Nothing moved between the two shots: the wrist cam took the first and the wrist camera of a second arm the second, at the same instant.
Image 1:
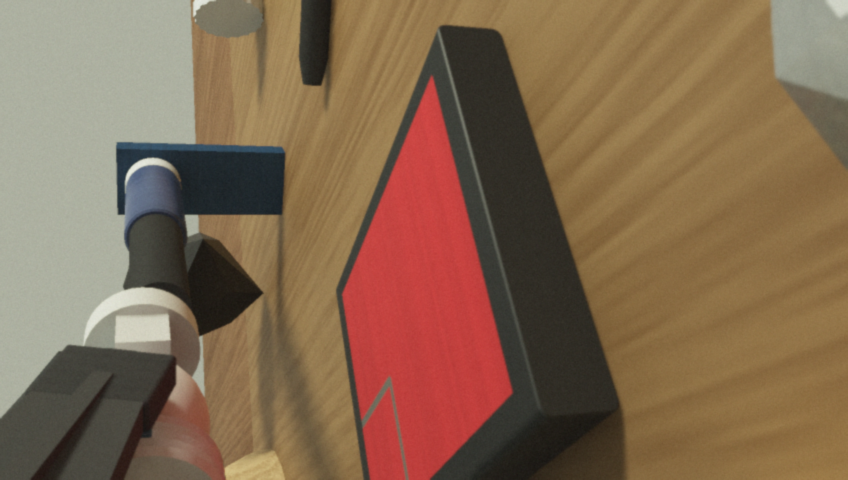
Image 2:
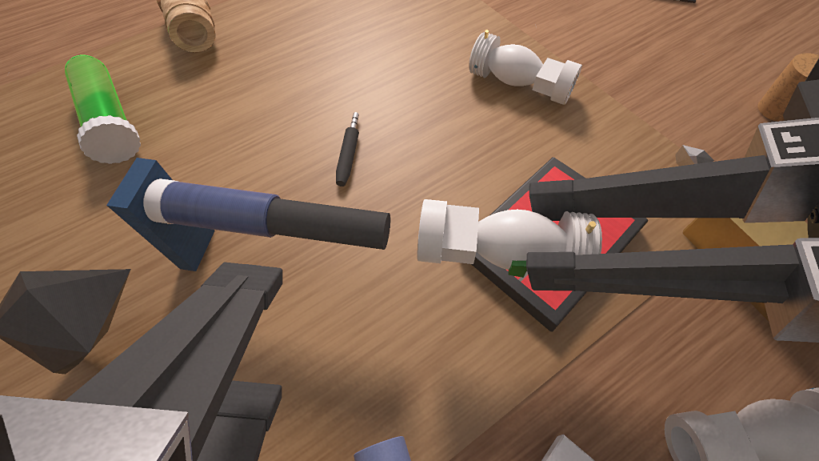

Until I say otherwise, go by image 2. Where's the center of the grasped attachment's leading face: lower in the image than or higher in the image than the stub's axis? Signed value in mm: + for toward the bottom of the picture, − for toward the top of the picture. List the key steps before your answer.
Leading end at (421, 230), stub at (386, 231)
Gap along the axis ≈ 13.1 mm
Pushed straight on, it lands at (386, 225)
Its miss has a component of 5.9 px toward the top of the picture
Scale that way ≈ 2.66 px/mm
Offset = 5.9 / 2.66 = 2.2 mm
Answer: -2.2

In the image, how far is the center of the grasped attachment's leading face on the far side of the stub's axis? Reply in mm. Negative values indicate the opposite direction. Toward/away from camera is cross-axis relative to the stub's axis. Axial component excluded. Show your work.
Image 2: leading end at (421, 230), stub at (386, 231)
Image 1: leading end at (142, 336), stub at (160, 309)
Let g be the gap along the axis, d the offset away from image 2's camera, and s the offset downward in image 2
s ≈ -2.2 mm
In image 2 it looks 12.4 mm out along the axis: 0.99 g + 0.16 d = 12.4
In image 1 it looks -3.9 mm across the axis (right is positive): 0.89 d + 0.46 s = -3.9
Solving: g = 13.0 mm, d = -3.2 mm
Answer: -3.2

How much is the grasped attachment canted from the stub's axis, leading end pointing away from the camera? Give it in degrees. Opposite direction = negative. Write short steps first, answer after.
If it were straight, the grasped attachment would be seen about 85° from end-on
It's seen about 86° from end-on
Its back end leans 86 - 85 = 1° further from the camera, so its leading end points nearer to the camera
Answer: -1

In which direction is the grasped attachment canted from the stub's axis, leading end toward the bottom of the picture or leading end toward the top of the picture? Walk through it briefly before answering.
Leading end at (421, 230)
50 mm back along its center line: (558, 244)
If it were straight, that would be at (559, 248)
The difference has a component of 3.8 px toward the top of the picture
At about 2.79 px/mm, that's 3.8 / 2.79 = 1.4 mm
Its back end leans asin(1.4 / 50) = 2° that way, so its leading end points toward the bottom of the picture
Answer: Down
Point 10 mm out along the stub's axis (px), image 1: (161, 329)
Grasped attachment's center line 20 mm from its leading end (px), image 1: (143, 382)
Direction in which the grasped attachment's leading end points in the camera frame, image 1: [-0.32, -0.34, 0.88]
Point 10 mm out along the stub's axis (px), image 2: (412, 235)
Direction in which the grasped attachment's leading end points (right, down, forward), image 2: [-0.99, -0.11, 0.08]
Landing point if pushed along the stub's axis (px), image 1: (142, 308)
